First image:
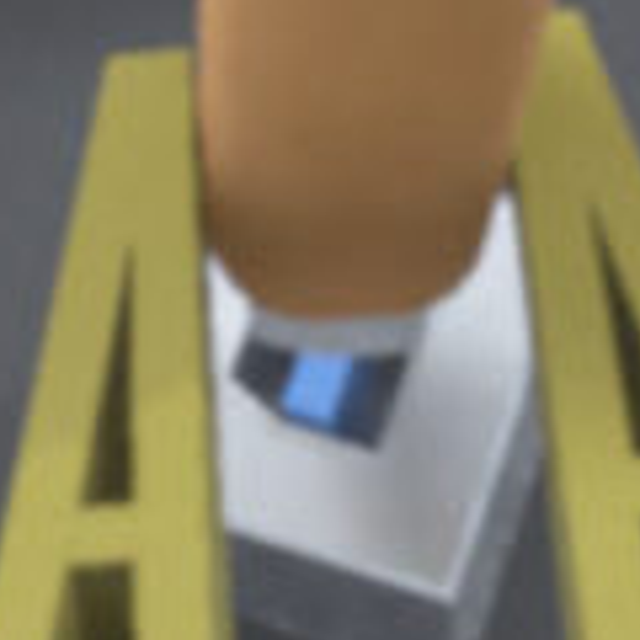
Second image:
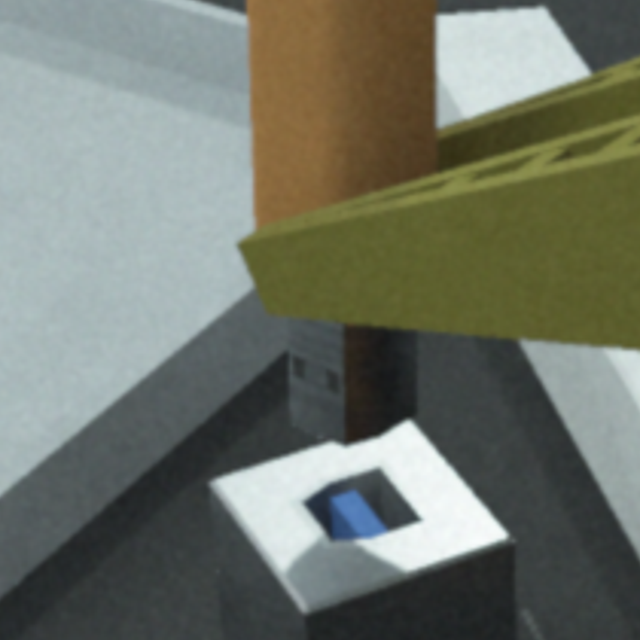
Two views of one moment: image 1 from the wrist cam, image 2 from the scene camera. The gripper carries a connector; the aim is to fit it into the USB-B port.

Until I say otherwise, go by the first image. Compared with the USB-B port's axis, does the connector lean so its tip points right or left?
left
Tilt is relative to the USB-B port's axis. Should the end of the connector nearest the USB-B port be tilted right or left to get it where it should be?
right
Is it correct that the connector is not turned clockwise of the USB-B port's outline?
Yes
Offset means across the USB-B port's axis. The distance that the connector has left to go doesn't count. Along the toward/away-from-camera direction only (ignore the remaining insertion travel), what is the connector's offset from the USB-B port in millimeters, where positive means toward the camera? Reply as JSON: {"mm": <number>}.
{"mm": -1.0}
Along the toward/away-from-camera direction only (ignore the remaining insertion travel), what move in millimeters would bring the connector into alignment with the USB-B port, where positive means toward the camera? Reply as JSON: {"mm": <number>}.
{"mm": 1.0}
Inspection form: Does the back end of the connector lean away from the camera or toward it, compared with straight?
The back end leans 2° away from the camera.
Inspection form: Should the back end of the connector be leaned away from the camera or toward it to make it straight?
The back end should be leaned 2° toward the camera.
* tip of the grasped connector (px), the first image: (327, 271)
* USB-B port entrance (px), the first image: (327, 344)
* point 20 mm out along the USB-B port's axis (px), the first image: (306, 207)
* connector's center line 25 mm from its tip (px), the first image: (360, 38)
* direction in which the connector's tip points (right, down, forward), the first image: [0.03, 0.32, 0.95]
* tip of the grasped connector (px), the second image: (348, 419)
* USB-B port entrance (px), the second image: (359, 507)
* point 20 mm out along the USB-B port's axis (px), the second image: (347, 298)
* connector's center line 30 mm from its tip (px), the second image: (342, 69)
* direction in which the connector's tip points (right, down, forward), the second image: [-0.01, 0.90, 0.44]
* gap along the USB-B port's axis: 8.0 mm
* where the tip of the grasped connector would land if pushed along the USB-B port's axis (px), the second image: (353, 500)
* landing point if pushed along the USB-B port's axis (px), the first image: (334, 322)
